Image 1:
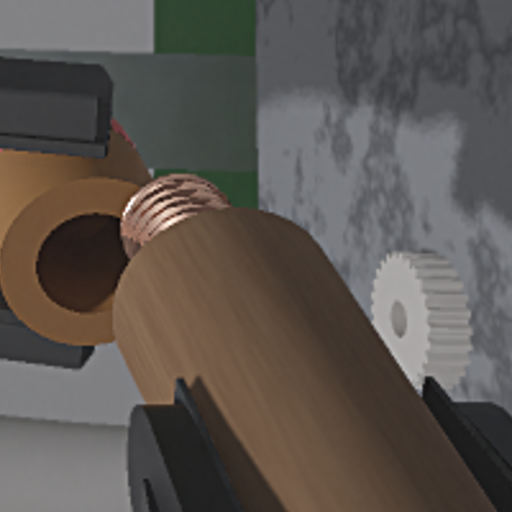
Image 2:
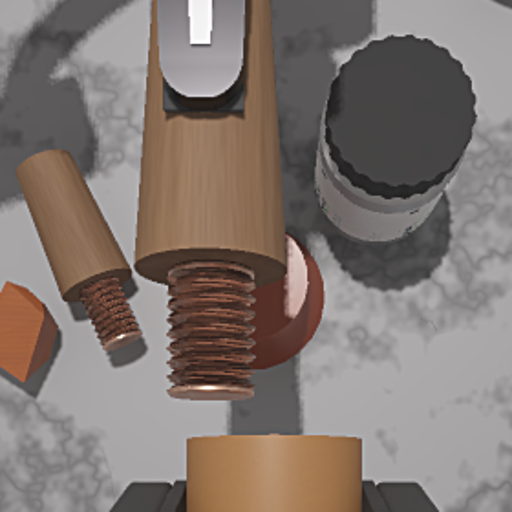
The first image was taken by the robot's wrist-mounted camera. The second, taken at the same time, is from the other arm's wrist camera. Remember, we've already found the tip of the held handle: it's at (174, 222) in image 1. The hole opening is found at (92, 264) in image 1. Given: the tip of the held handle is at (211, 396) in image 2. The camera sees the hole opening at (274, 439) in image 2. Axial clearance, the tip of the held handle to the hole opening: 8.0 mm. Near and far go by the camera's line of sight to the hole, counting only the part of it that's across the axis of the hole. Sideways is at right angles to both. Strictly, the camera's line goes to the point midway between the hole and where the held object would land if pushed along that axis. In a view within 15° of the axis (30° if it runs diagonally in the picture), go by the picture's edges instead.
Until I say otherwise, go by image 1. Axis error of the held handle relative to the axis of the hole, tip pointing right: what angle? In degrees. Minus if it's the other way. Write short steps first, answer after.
Tip at (174, 222)
50 mm back along its center line: (316, 469)
If it were straight, that would be at (316, 469)
The difference has a component of 0.0 px left
At about 10.74 px/mm, that's 0.0 / 10.74 = 0.0 mm
Its rear end leans asin(0.0 / 50) = 0° that way
Final answer: 0

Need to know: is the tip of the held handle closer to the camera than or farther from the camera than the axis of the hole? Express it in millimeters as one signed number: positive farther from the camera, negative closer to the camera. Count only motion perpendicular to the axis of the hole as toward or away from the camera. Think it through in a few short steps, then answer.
Image 1: tip at (174, 222), hole at (92, 264)
Image 2: tip at (211, 396), hole at (274, 439)
Let g be the gap along the axis, d the offset away from image 1's camera, and s the offset to the right in image 1
s ≈ 13.4 mm
In image 1 it looks -1.7 mm out along the axis: 0.52 g + 0.85 d - 0.07 s = -1.7
In image 2 it looks 7.6 mm out along the axis: 1.0 g - 0.02 d - 0.04 s = 7.6
Solving: g = 8.0 mm, d = -5.8 mm
Final answer: -5.8
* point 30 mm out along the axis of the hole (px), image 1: (138, 387)
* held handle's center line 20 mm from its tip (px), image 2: (211, 284)
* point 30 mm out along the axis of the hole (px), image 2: (274, 257)
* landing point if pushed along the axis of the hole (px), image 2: (211, 442)
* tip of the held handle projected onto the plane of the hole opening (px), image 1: (160, 196)

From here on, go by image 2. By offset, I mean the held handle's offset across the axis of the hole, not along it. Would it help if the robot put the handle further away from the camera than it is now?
No

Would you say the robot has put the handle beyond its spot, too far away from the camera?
Yes
